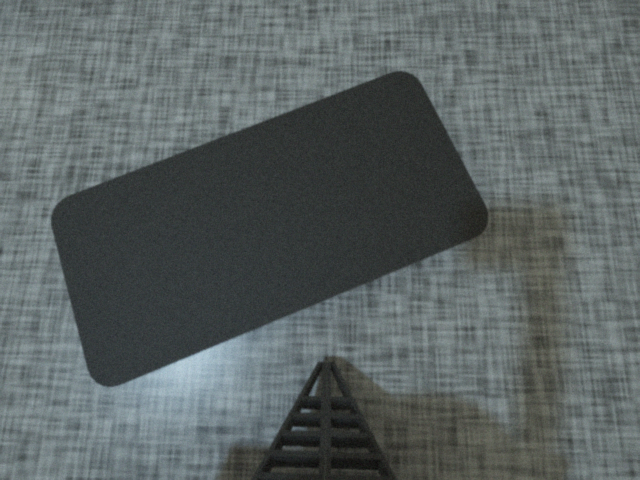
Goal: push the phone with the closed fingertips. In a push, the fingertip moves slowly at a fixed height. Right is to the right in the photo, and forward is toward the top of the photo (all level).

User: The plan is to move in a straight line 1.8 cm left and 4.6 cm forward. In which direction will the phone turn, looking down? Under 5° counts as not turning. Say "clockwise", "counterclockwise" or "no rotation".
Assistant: no rotation

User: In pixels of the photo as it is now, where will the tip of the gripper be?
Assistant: (280, 244)

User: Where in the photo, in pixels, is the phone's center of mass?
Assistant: (268, 219)

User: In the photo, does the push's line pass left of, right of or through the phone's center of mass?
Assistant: Through it
